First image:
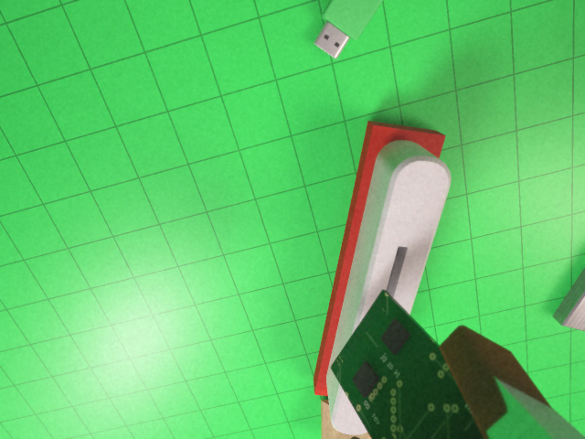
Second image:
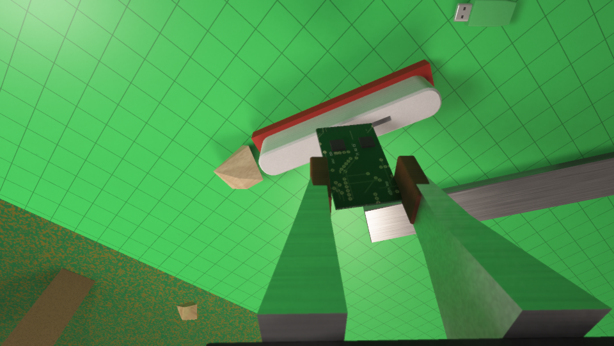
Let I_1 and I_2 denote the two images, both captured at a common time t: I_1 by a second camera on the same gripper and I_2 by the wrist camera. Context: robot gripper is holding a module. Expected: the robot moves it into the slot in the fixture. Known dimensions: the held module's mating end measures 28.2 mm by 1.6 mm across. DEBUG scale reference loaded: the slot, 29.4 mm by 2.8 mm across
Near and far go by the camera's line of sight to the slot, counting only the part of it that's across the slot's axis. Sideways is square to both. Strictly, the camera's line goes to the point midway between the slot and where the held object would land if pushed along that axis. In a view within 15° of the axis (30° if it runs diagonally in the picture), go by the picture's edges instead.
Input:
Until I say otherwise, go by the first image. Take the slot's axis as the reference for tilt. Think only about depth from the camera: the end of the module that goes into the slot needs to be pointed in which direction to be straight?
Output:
Away from the camera
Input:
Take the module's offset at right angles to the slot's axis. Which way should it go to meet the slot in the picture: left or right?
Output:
Right
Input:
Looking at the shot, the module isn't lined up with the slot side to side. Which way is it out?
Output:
Left
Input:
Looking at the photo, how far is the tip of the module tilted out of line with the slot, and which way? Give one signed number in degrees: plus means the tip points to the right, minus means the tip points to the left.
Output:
-17°
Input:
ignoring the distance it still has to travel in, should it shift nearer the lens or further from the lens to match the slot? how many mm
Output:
nearer the lens, 3.4 mm
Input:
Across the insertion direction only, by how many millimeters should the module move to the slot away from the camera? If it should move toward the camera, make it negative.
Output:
-3.4 mm
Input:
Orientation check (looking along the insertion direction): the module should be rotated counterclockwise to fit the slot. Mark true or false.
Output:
True
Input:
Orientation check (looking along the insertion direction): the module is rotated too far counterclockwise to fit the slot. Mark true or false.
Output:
False
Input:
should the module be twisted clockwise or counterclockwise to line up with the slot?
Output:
counterclockwise
